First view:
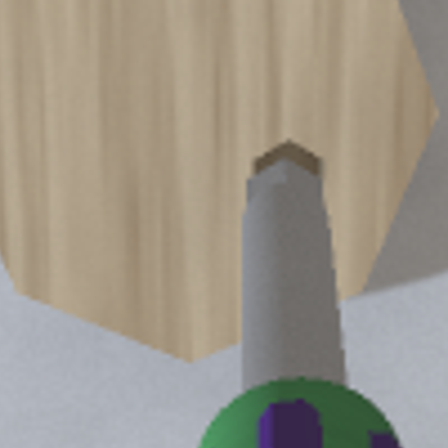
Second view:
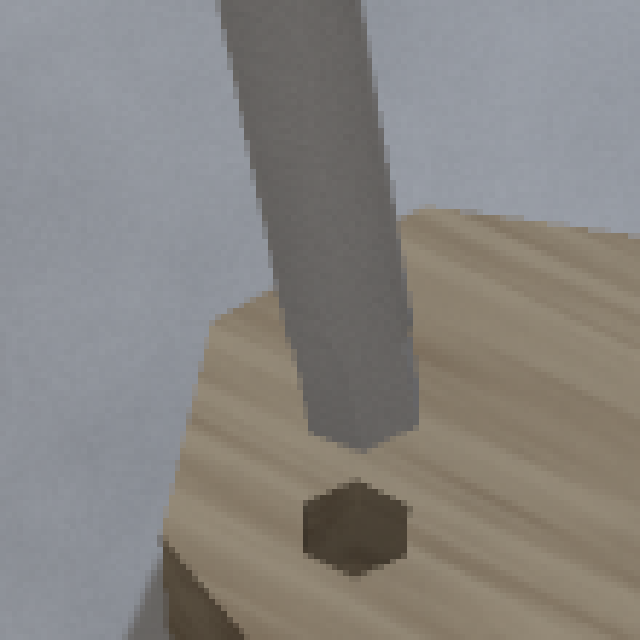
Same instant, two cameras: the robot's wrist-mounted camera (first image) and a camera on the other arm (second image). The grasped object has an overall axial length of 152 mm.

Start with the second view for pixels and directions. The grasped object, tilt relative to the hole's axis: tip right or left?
right
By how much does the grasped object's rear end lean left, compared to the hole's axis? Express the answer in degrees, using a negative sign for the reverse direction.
8
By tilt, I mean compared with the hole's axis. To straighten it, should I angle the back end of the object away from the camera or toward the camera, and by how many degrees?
Toward the camera, 5 degrees
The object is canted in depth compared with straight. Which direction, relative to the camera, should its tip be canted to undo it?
Away from the camera
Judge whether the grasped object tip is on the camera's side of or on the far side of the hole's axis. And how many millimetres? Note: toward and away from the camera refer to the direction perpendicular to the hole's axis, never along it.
far side, 0.9 mm
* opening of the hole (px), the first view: [288, 181]
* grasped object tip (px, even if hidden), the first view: [284, 198]
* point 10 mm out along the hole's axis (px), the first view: [291, 192]
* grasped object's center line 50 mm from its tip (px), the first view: [293, 360]
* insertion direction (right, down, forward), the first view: [-0.01, -0.37, 0.93]
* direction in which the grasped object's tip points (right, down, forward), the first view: [0.00, -0.52, 0.85]
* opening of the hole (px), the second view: [355, 528]
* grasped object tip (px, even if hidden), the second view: [365, 411]
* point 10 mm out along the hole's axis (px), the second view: [357, 457]
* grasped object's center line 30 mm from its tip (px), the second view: [314, 132]
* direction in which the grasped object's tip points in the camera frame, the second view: [0.12, 0.58, 0.81]
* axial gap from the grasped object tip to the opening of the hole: 14.9 mm
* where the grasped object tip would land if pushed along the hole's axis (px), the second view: [362, 520]
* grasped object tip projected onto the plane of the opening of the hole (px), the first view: [280, 181]
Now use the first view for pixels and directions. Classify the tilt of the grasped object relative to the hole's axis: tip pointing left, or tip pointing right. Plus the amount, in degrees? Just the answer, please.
right, 1°
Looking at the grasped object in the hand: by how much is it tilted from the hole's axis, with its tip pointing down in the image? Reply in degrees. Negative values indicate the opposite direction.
-10
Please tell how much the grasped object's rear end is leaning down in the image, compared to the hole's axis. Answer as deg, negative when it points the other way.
10
